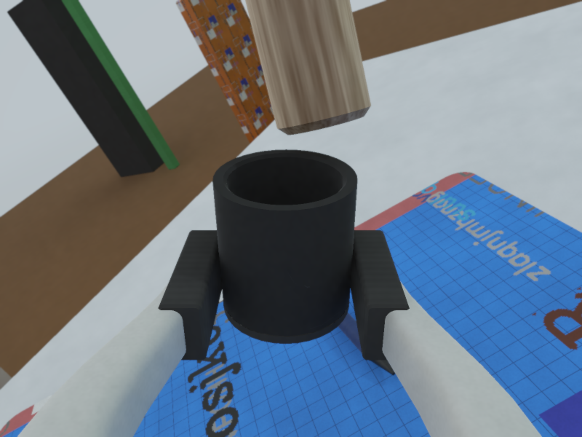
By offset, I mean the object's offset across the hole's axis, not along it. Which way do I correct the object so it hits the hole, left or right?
left
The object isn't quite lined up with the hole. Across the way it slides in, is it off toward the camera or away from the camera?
away
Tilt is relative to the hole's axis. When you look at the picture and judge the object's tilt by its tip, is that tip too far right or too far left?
The tip is too far right.
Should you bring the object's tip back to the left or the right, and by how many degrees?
The left, 14°
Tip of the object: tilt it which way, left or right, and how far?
14° to the left
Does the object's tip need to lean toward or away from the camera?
It needs to lean away from the camera.
